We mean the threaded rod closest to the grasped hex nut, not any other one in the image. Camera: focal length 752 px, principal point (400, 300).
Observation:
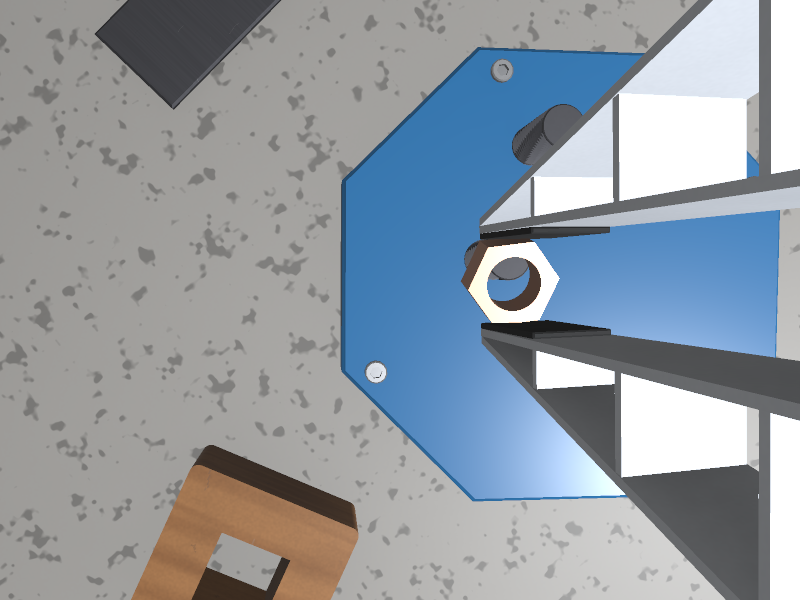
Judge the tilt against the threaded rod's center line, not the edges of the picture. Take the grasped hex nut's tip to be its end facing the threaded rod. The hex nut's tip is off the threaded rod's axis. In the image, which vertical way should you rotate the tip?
Down

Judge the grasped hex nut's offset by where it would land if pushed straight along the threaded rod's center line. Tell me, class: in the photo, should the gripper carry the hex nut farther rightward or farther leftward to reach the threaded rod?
It should carry it farther rightward.

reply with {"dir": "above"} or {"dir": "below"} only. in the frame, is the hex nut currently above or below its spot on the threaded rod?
{"dir": "below"}

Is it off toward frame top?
No
